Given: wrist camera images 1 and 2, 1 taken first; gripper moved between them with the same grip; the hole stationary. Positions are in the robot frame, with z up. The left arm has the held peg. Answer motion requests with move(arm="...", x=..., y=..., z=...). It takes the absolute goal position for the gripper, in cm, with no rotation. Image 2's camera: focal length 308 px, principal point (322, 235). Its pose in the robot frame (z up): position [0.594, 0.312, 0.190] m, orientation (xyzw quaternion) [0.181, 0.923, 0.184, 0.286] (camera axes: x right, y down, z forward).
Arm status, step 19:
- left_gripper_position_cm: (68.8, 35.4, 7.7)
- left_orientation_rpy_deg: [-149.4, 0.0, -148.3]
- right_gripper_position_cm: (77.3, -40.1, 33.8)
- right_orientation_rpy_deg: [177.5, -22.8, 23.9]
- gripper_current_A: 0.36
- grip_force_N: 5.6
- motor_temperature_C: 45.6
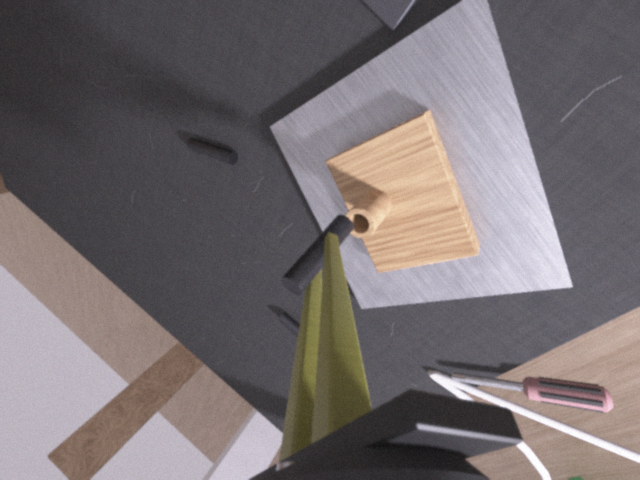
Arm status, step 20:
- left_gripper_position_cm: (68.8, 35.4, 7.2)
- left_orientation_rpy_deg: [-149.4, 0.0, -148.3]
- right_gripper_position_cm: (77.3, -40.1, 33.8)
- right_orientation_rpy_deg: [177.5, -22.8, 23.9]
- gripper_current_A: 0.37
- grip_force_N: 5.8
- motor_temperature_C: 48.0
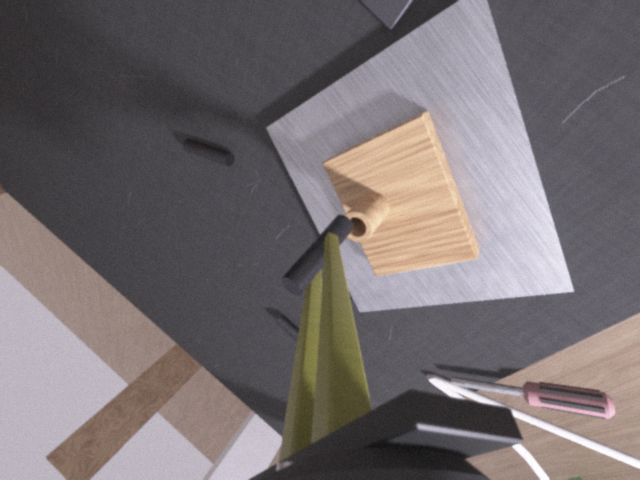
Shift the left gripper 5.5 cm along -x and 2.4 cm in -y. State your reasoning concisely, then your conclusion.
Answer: Now at (68.8, 35.4, 7.2)
Move by (-5.5, -2.4, 0.0)
x: 68.8 - 5.5 = 63.3
y: 35.4 - 2.4 = 33.0
z: 7.2 + 0.0 = 7.2
Final answer: move(arm="left", x=63.3, y=33.0, z=7.2)

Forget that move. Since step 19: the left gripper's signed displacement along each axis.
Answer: (0.0, 0.0, -0.5)

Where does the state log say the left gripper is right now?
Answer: (68.8, 35.4, 7.2)

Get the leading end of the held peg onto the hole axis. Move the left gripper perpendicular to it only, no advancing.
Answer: move(arm="left", x=68.5, y=35.9, z=7.2)
